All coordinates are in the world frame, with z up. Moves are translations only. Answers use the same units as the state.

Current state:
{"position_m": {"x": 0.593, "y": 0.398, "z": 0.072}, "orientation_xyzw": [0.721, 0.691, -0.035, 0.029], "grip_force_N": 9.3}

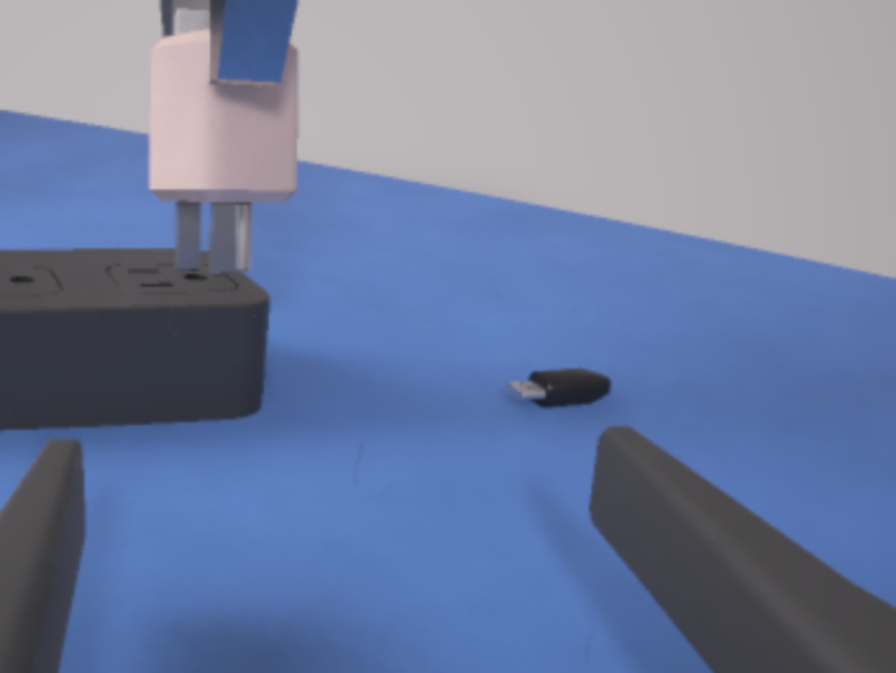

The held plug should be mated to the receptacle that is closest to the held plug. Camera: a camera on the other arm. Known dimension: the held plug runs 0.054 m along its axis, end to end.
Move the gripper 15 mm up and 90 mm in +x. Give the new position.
{"x": 0.683, "y": 0.398, "z": 0.087}

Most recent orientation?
[0.721, 0.691, -0.035, 0.029]
